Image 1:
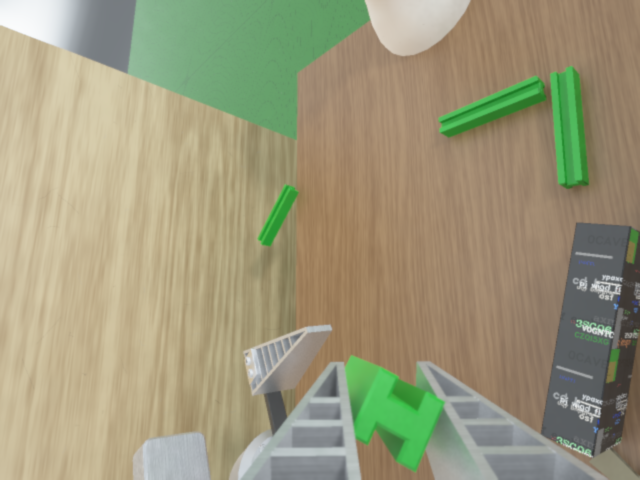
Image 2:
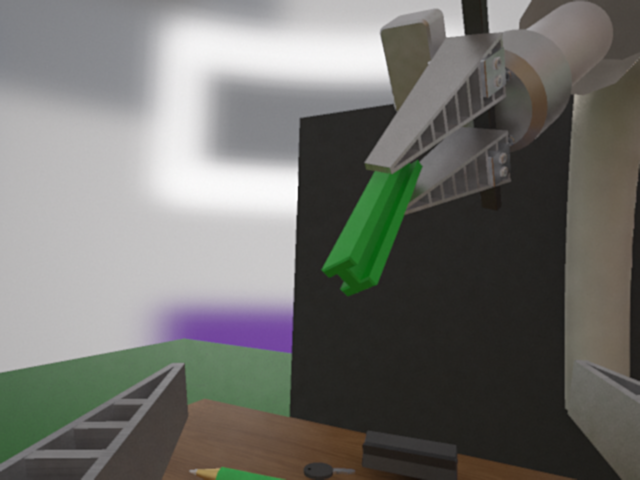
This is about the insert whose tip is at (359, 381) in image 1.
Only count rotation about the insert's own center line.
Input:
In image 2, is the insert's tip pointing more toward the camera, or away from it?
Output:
Toward
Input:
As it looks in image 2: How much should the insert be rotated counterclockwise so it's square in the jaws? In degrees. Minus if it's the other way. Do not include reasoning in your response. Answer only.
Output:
-28.0
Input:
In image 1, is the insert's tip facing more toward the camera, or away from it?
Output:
Away
